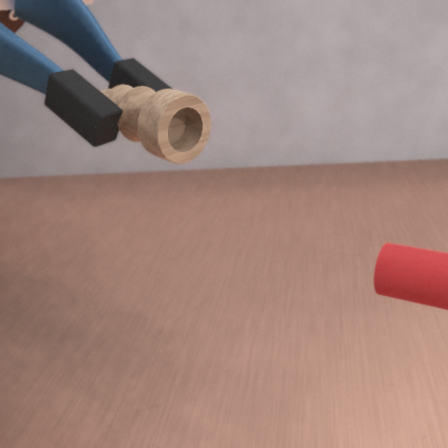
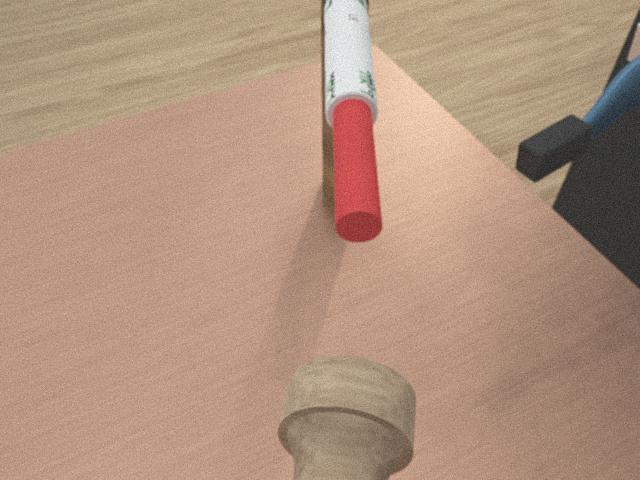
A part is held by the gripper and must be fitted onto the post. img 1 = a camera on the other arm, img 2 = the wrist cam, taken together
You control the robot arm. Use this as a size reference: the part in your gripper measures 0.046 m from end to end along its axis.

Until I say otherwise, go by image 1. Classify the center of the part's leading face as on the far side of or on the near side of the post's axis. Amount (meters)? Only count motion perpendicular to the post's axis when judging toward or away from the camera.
Near side, 0.0066 m
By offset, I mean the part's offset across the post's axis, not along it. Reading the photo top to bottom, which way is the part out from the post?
Toward the top
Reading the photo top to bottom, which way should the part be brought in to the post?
Toward the bottom
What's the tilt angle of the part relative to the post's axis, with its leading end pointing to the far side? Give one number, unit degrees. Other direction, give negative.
-6
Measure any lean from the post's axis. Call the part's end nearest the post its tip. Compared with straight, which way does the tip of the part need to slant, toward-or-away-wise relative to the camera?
Away from the camera
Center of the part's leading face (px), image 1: (185, 130)
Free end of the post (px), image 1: (383, 268)
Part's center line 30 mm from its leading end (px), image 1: (124, 108)
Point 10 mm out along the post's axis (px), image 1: (345, 261)
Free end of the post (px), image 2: (359, 227)
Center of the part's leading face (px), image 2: (352, 393)
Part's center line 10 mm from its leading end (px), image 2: (343, 451)
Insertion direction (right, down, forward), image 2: [0.00, -0.76, 0.65]
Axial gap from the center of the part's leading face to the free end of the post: 0.0621 m
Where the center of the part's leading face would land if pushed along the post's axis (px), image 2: (342, 143)
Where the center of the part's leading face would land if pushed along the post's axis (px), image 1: (393, 146)
